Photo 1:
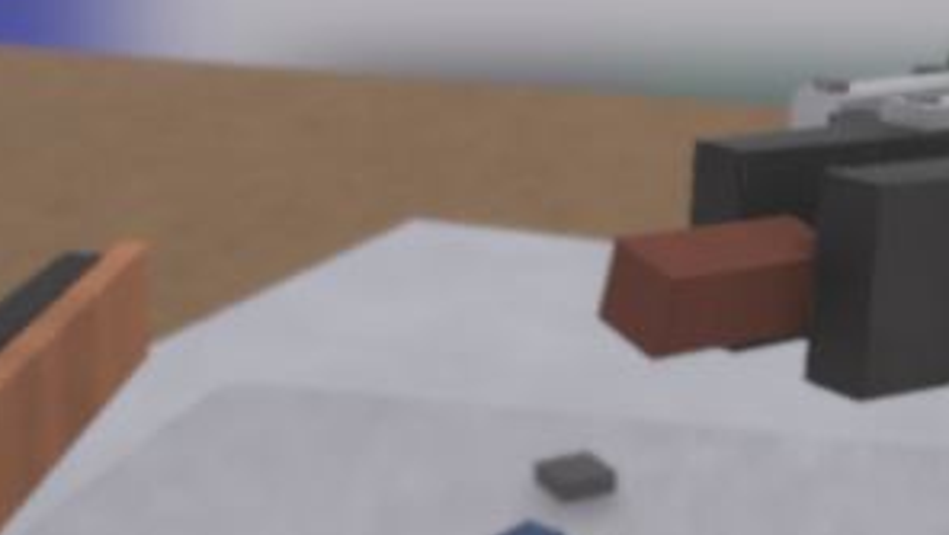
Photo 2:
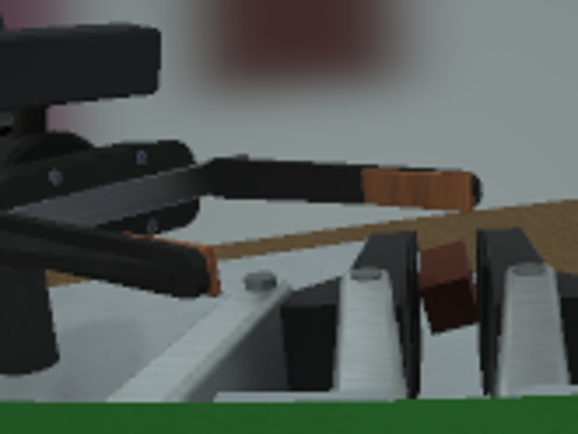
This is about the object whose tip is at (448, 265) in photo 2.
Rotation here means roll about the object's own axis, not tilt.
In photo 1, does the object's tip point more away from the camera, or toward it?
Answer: toward

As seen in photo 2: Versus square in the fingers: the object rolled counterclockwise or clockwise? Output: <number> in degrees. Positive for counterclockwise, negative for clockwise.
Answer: 14.0

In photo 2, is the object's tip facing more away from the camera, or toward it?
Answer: away
